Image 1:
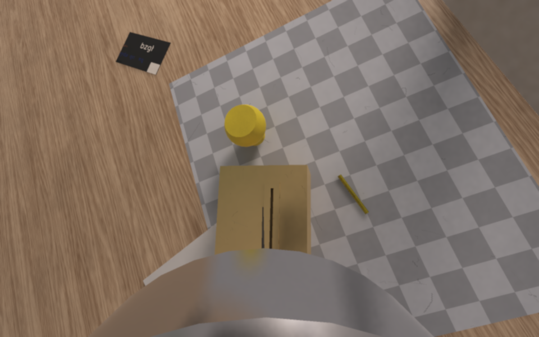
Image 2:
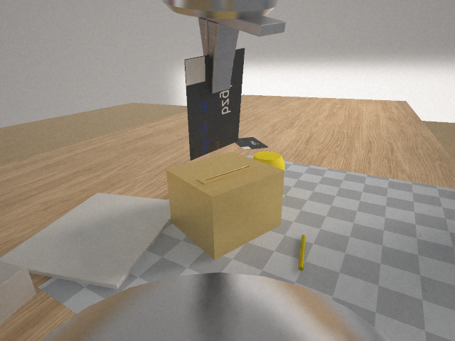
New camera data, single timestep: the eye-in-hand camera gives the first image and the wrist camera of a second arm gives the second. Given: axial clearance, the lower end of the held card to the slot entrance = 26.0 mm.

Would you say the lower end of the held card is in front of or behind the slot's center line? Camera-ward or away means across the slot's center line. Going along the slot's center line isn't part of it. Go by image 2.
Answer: in front
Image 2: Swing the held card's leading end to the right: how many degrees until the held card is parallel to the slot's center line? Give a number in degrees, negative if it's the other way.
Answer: 3
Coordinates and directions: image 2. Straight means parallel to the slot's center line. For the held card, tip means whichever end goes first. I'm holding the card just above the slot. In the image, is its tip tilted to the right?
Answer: No
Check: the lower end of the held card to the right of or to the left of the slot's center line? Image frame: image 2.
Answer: left
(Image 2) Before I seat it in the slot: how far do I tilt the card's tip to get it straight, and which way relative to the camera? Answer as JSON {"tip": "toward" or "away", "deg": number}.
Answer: {"tip": "toward", "deg": 17}
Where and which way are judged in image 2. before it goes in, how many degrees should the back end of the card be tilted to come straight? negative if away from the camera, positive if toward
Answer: -17°
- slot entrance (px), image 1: (271, 220)
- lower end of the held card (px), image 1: (262, 243)
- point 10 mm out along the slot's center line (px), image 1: (268, 221)
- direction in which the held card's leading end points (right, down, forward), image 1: [-0.03, 0.01, 1.00]
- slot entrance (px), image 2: (228, 172)
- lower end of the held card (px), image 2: (215, 150)
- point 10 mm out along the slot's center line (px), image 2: (228, 163)
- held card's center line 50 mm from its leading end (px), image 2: (215, 99)
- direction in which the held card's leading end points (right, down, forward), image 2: [-0.03, 0.78, 0.63]
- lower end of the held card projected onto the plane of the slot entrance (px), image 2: (216, 176)
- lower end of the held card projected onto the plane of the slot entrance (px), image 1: (270, 238)
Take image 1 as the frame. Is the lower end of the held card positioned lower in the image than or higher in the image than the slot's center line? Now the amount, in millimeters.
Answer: lower, 14.8 mm
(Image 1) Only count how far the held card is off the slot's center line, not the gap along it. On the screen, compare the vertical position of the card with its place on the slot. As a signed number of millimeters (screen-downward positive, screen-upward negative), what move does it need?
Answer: -14.8 mm
